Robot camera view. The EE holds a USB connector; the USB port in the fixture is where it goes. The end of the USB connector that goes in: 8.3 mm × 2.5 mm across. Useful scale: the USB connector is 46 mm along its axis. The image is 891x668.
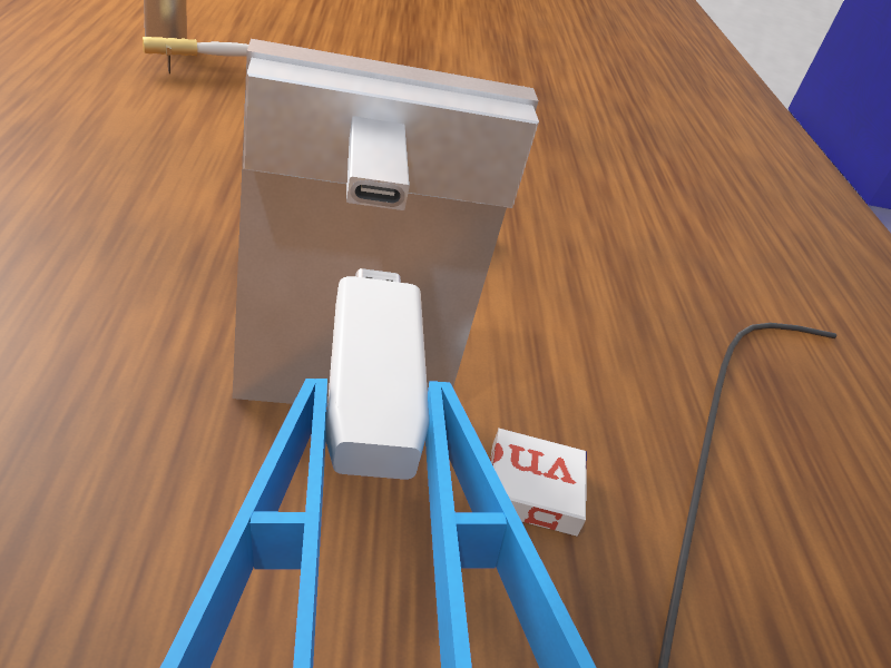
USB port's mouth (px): (377, 193)

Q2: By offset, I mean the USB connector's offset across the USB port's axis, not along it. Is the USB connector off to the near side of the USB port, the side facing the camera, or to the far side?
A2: far
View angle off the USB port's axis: 30°

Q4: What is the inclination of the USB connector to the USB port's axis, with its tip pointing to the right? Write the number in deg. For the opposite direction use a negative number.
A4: 1

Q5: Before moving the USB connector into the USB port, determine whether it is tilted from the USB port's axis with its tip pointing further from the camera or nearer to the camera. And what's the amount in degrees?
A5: Further, 3°
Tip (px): (378, 275)
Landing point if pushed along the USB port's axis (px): (377, 223)
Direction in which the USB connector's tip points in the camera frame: [-0.06, -0.61, 0.79]

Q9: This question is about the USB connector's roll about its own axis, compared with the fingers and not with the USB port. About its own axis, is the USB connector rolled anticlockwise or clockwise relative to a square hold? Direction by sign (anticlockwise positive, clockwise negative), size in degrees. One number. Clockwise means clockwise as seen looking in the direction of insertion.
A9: -5
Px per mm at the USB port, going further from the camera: 4.5
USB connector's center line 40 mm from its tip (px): (377, 427)
